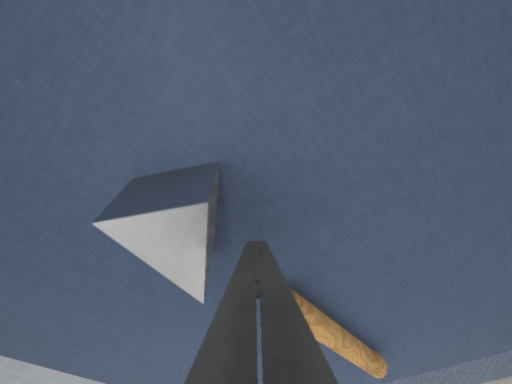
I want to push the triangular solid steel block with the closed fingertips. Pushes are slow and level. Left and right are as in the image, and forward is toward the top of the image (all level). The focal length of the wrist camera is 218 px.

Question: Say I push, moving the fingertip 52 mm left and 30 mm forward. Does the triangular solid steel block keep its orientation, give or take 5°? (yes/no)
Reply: no
